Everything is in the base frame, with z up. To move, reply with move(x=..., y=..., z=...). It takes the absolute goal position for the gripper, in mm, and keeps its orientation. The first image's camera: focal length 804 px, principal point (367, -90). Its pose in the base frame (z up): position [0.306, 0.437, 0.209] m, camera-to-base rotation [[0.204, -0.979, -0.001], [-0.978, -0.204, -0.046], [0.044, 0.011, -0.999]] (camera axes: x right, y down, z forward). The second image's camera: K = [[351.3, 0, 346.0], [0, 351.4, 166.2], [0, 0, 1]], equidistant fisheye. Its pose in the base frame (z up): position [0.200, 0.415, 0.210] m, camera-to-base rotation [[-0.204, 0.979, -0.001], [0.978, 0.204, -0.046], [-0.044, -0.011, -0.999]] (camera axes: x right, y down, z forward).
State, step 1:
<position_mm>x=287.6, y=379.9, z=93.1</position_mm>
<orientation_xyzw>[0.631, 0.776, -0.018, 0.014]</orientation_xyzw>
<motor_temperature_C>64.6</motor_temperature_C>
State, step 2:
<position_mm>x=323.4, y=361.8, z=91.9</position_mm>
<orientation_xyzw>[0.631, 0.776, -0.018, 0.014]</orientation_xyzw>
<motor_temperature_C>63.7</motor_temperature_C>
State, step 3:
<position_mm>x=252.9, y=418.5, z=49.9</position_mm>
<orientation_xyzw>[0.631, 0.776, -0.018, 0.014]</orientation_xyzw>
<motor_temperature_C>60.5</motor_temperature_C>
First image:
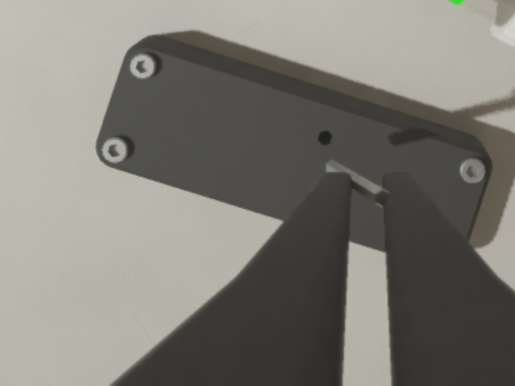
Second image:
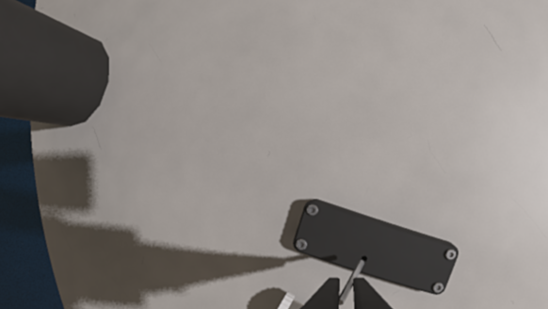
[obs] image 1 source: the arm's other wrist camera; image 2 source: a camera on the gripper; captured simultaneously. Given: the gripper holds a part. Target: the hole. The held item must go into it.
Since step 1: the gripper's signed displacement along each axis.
x=-34.7, y=38.6, z=-43.2

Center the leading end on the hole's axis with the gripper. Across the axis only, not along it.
move(x=254.5, y=420.5, z=49.9)

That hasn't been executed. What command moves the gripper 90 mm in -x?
move(x=162.9, y=418.5, z=49.9)
